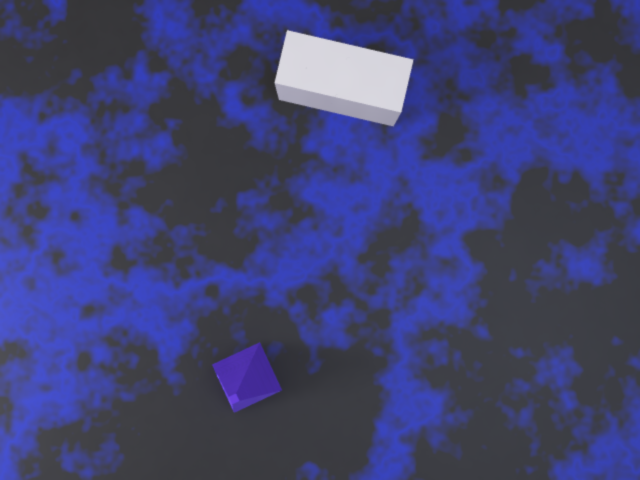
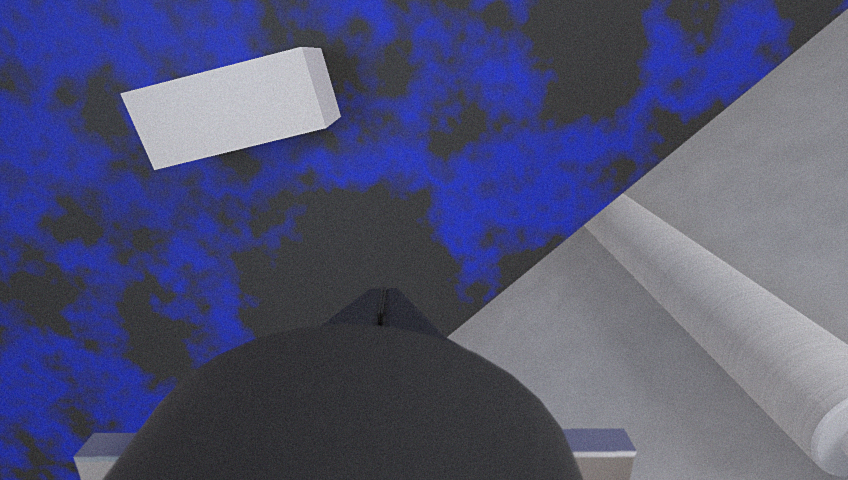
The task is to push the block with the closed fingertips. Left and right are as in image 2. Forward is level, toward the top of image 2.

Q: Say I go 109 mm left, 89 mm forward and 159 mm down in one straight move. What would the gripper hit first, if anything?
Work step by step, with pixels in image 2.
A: Path of the gripper's tip: (385, 313) to (193, 13)
Height above the table: 185 mm to 25 mm
Nothing is in the way.
Answer: Nothing
